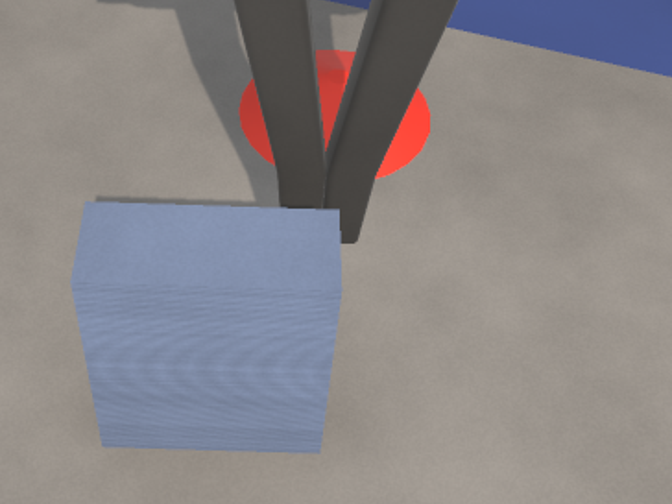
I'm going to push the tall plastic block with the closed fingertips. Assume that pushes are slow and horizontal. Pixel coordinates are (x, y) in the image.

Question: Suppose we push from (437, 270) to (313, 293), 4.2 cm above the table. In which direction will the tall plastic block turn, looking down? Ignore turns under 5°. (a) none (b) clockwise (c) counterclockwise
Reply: a
